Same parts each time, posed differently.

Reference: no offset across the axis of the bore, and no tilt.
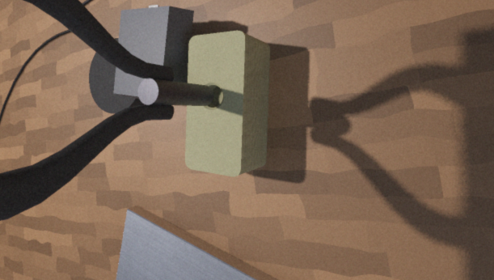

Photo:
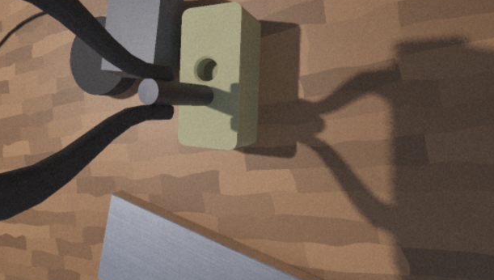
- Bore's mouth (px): (206, 69)
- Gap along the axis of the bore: 3 mm

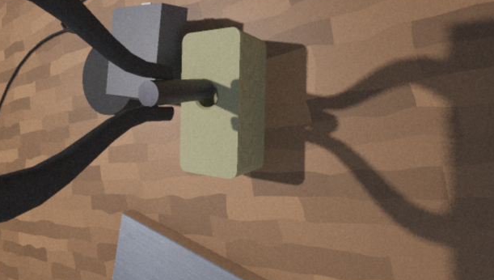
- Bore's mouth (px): (206, 95)
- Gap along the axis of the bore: 1 mm

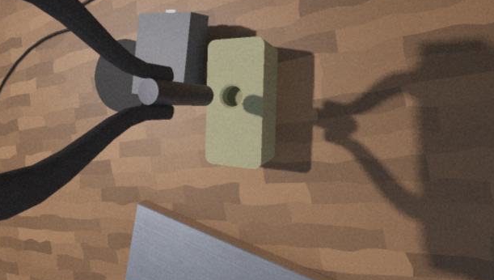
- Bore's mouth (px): (231, 96)
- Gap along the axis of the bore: 28 mm

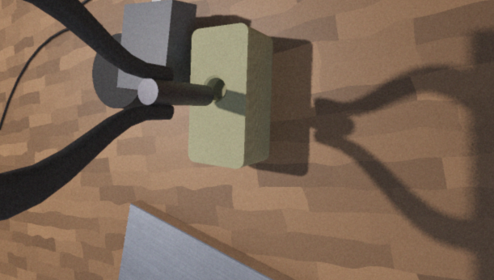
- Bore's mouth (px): (214, 88)
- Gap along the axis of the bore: 9 mm

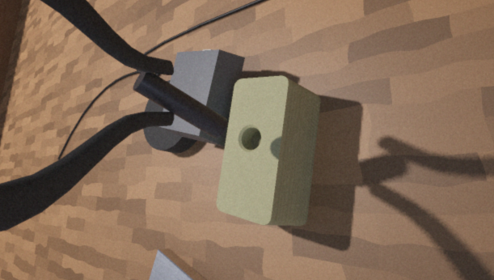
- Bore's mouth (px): (249, 138)
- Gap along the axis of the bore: 27 mm

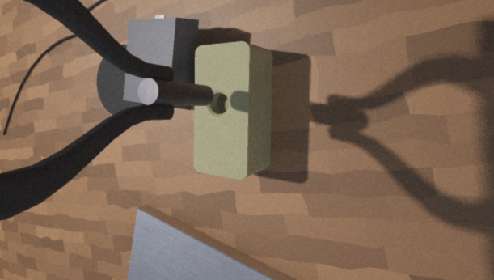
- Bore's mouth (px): (218, 103)
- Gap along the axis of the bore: 18 mm

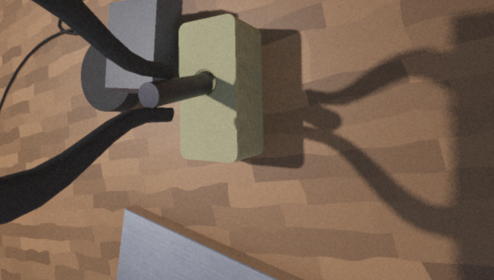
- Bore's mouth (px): (204, 82)
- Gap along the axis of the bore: 3 mm
